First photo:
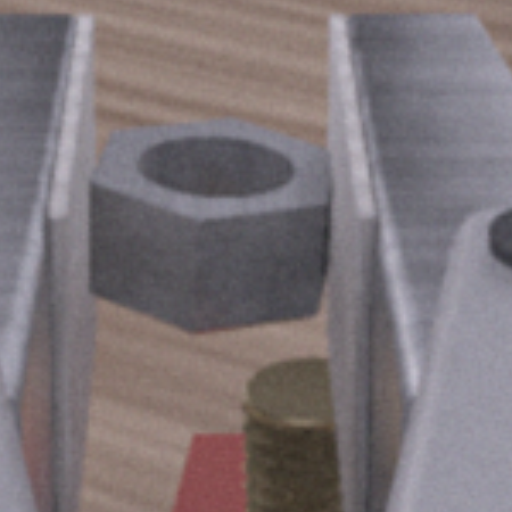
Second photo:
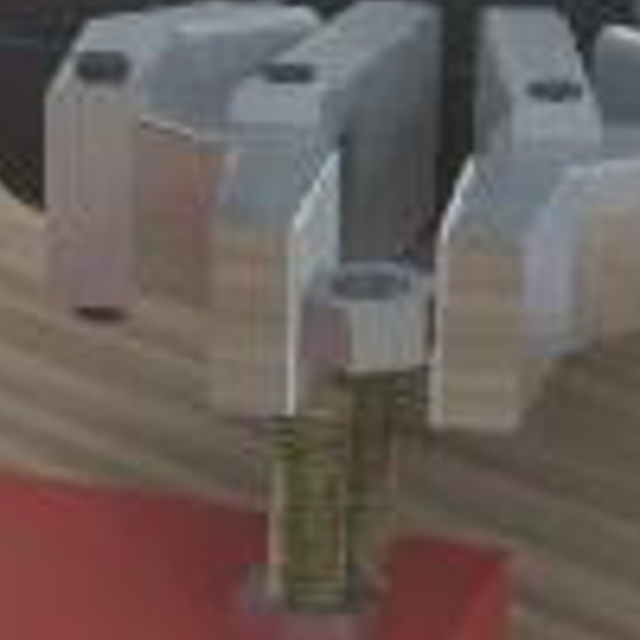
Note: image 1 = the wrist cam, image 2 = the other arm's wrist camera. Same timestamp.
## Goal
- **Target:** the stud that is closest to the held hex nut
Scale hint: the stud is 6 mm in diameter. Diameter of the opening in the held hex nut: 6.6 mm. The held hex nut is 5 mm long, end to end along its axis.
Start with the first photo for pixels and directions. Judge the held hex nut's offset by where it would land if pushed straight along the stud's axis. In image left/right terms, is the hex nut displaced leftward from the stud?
Yes
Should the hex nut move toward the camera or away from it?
toward
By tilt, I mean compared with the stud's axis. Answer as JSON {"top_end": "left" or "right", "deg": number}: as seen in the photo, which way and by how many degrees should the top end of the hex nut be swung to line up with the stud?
{"top_end": "left", "deg": 5}
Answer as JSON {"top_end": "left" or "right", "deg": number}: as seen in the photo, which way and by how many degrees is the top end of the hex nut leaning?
{"top_end": "right", "deg": 5}
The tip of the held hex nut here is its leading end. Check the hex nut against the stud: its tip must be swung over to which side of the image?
Right
